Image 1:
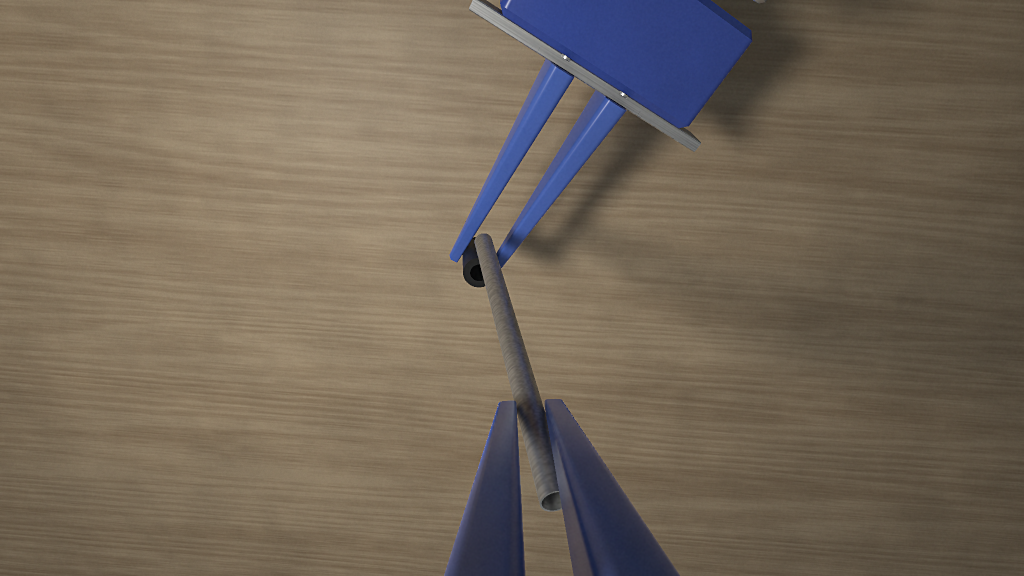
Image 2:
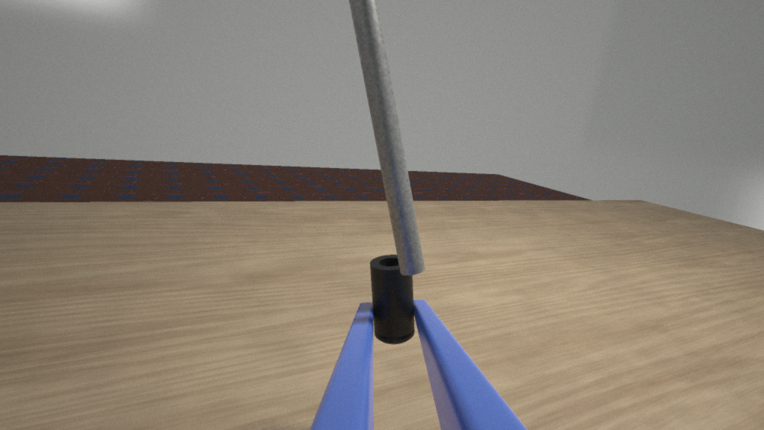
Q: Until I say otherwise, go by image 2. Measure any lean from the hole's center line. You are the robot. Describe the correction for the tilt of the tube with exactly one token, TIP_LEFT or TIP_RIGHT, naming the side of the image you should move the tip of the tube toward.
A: TIP_LEFT
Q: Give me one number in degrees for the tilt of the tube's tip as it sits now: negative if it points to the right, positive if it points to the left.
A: -8°
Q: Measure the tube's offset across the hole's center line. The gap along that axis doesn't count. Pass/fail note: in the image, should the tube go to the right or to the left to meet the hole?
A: To the left
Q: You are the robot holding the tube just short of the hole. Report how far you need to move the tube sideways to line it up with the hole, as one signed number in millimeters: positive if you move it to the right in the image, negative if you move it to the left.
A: -8.7 mm
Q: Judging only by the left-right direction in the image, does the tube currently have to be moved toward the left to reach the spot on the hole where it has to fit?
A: Yes
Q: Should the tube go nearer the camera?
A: No
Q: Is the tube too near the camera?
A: Yes
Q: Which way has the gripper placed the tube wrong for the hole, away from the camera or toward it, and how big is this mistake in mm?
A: Toward the camera, 18.2 mm.
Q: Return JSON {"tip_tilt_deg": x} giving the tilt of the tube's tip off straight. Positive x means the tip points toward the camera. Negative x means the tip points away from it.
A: {"tip_tilt_deg": 4}
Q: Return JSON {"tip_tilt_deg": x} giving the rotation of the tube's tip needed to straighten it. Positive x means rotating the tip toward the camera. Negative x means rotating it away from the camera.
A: {"tip_tilt_deg": -4}
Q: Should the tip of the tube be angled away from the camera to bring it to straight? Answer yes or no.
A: yes
